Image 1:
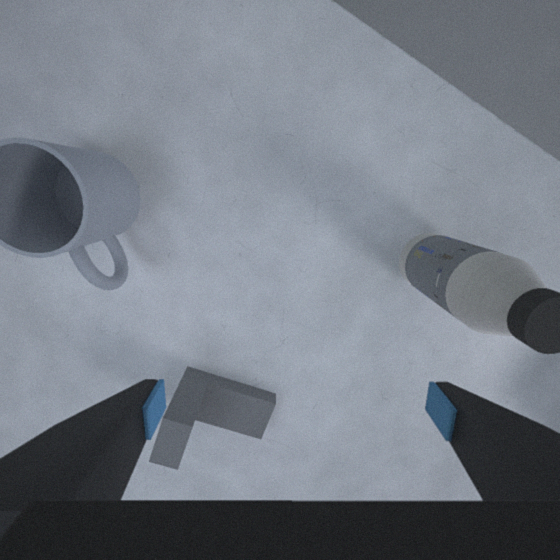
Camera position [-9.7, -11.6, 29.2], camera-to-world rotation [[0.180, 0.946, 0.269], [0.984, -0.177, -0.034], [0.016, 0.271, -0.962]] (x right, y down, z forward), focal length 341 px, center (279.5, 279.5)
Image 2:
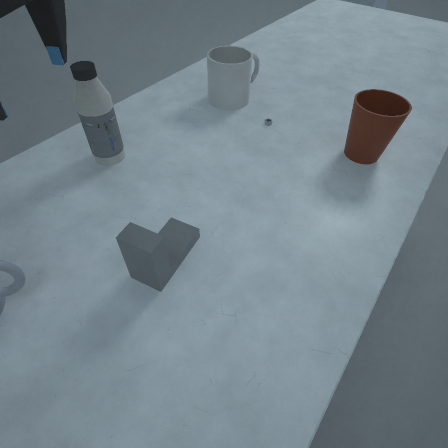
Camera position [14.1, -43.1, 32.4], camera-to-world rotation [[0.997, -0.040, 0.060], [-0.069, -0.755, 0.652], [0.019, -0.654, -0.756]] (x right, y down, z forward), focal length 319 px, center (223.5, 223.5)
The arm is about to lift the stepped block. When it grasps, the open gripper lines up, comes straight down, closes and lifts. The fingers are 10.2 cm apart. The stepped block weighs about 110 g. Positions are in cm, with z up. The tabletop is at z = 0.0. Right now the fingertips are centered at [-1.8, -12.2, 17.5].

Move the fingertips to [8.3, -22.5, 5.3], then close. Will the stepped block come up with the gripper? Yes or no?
Yes

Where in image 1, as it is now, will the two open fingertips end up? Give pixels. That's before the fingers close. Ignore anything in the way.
[122, 431] and [247, 432]

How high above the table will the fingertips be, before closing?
5.3 cm

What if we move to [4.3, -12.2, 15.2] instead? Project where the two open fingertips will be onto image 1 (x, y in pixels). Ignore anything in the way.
[213, 469] and [414, 469]

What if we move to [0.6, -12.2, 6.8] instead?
[221, 331] and [363, 333]

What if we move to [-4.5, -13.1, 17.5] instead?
[121, 332] and [397, 335]

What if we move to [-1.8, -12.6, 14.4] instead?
[176, 355] and [388, 357]

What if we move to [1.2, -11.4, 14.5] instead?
[216, 404] and [419, 406]

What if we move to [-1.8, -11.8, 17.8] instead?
[173, 395] and [439, 397]

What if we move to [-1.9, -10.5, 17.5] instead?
[208, 383] and [470, 385]
